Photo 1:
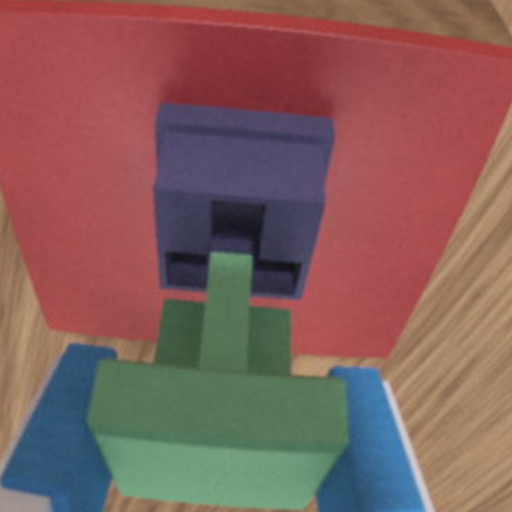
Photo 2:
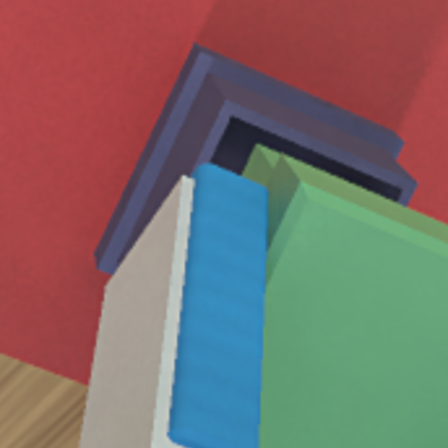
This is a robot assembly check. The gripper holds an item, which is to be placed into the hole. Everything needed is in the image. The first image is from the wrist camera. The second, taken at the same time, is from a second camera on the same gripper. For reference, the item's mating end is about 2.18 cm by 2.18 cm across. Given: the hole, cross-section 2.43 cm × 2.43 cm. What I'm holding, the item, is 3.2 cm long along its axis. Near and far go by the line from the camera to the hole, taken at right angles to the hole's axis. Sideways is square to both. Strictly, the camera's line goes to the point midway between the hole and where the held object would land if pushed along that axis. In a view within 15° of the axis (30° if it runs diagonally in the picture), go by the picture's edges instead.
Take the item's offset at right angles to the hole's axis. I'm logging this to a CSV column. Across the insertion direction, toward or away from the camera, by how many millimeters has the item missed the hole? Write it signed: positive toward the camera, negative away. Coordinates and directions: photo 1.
-1

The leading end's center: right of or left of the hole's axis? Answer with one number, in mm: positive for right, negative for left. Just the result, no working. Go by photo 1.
0

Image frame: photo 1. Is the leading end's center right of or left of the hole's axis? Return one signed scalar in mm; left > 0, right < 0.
0
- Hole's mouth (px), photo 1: (234, 250)
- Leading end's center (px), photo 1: (228, 290)
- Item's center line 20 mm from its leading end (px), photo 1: (219, 400)
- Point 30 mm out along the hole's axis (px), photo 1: (222, 411)
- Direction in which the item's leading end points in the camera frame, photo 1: [0.03, -0.70, 0.71]
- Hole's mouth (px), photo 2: (276, 242)
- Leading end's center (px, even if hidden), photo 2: (297, 261)
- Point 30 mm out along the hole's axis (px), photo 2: (338, 351)
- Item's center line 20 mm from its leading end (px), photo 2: (340, 335)
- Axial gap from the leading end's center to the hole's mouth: 8 mm
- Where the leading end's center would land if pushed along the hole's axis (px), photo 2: (282, 236)
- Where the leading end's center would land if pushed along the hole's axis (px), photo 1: (231, 253)
